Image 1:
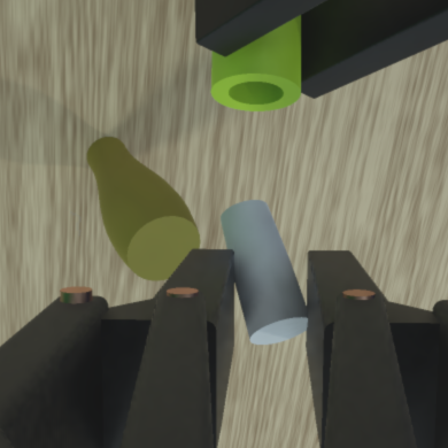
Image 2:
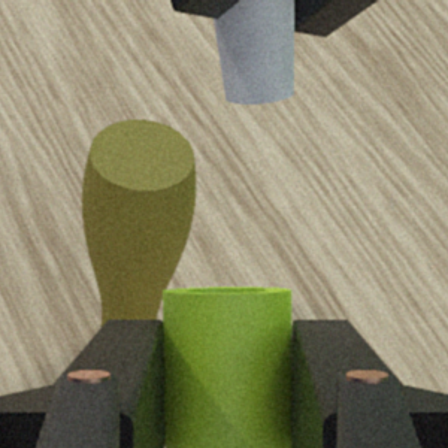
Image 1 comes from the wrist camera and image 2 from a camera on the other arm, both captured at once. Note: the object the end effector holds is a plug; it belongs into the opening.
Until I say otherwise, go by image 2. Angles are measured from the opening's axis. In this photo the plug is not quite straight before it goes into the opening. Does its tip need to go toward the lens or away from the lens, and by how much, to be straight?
Toward the lens, 19°
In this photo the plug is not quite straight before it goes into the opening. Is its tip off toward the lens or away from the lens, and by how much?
Away from the lens, 19°
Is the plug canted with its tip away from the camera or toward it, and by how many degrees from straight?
Tip away from the camera, 19°
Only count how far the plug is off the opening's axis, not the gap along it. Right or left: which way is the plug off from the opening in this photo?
It's off to the right.
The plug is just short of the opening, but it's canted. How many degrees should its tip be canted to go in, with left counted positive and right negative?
+4°
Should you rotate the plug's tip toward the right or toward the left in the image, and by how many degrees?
Toward the left, 4°
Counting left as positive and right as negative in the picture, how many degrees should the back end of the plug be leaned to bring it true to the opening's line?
-4°
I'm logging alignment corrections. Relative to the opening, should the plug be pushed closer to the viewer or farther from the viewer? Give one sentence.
It should be pushed farther from the viewer.
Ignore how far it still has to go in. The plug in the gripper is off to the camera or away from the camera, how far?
To the camera, 2.2 mm.
